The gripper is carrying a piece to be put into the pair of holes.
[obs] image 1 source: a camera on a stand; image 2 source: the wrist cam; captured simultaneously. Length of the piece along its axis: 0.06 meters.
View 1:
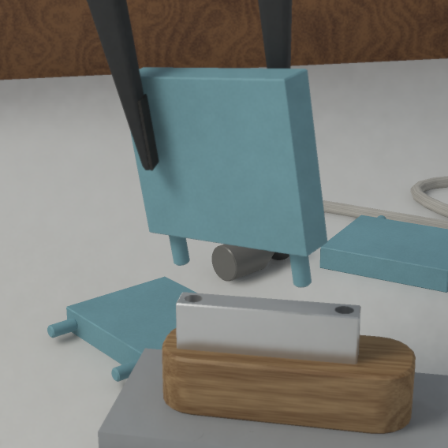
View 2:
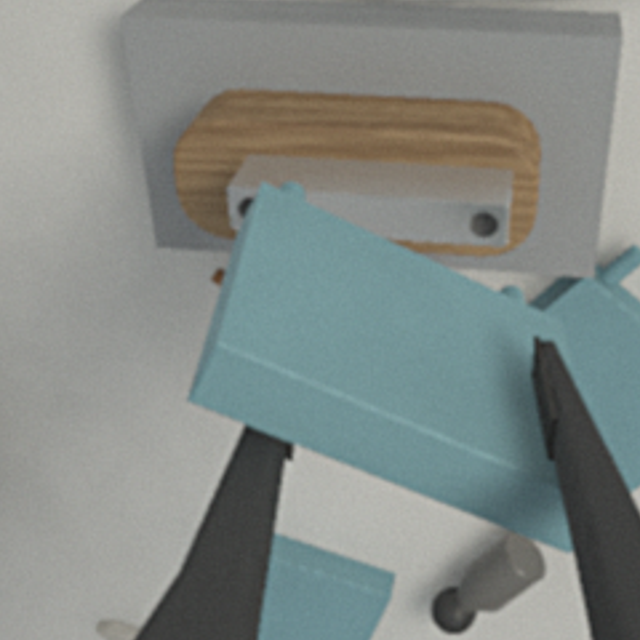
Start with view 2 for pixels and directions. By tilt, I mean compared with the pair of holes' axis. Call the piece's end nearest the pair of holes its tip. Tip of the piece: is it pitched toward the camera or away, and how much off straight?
Away, 4.7°

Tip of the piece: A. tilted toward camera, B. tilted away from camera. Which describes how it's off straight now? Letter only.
B

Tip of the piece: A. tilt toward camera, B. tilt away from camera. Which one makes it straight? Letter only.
A

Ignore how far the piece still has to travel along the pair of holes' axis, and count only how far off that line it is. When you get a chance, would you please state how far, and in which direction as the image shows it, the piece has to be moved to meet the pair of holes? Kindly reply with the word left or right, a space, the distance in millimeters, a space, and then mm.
left 8.3 mm

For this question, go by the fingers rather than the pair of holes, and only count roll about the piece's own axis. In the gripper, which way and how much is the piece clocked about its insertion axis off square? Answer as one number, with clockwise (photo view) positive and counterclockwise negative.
27.6°

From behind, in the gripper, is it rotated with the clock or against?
with

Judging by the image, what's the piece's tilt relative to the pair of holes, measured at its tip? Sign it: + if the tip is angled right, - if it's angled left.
-7.0°

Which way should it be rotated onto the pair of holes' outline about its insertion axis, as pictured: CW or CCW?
CCW
